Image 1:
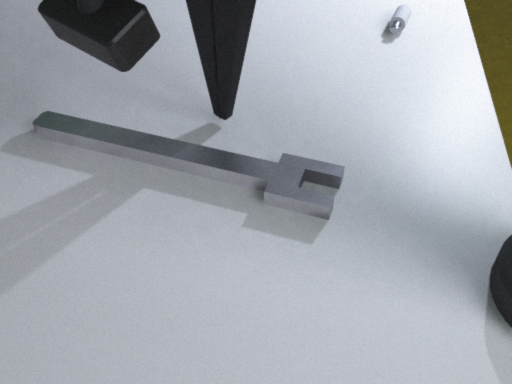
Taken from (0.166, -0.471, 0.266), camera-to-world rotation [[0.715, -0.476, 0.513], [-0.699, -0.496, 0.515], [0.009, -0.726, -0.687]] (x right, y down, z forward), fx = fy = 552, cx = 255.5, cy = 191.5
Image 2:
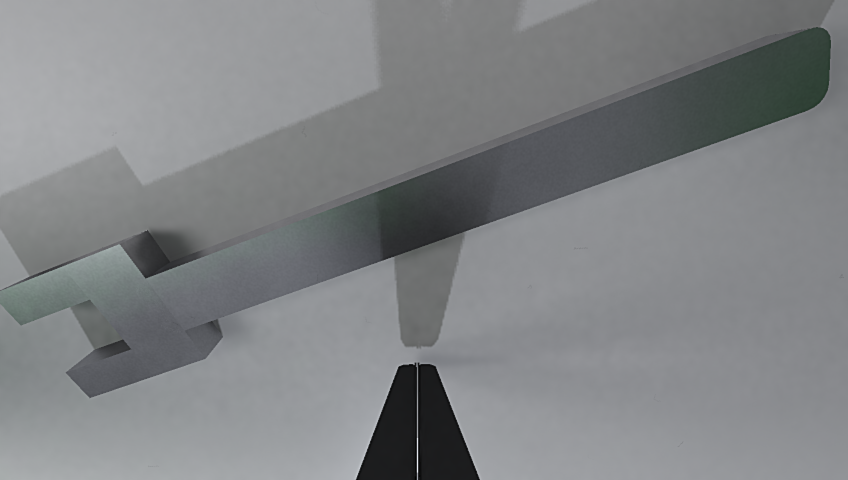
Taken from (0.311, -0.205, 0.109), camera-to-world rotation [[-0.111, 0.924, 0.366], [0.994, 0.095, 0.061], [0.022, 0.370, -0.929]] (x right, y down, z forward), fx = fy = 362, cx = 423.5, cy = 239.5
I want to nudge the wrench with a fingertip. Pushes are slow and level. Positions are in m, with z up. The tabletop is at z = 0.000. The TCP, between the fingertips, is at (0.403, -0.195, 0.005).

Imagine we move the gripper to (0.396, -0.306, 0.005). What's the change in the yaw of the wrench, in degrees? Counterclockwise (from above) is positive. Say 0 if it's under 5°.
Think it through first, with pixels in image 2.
The push goes from (417, 371) to (89, 332).
In image 2, it goes mostly left.
The center of mass is at (354, 230).
The push's line passes below the center of mass.
Pushing left, below the center of mass, turns it clockwise.
Answer: -14

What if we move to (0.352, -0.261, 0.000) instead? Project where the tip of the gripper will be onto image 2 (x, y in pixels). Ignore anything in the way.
(222, 216)

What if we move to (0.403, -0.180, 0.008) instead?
(459, 380)
